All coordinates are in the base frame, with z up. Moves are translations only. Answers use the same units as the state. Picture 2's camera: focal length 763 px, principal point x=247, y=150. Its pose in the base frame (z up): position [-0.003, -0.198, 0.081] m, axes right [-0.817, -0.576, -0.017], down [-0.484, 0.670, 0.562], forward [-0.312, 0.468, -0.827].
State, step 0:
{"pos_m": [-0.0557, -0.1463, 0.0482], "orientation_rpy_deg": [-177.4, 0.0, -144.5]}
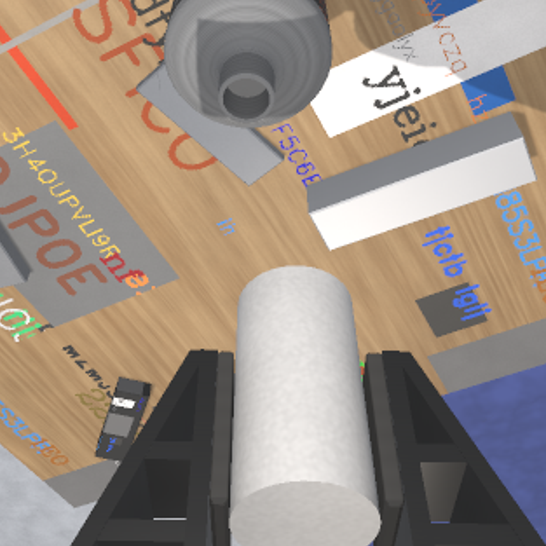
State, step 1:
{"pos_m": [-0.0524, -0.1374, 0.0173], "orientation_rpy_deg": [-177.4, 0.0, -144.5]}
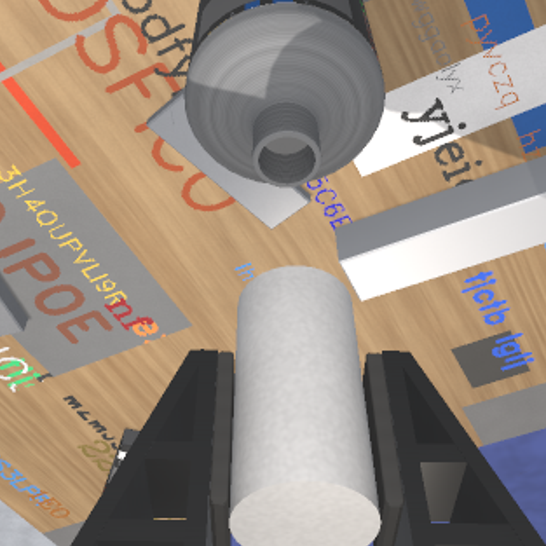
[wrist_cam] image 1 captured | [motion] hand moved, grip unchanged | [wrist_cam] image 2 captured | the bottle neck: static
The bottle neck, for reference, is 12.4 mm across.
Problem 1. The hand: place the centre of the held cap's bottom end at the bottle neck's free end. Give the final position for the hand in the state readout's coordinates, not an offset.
[-0.0522, -0.1374, -0.0181]
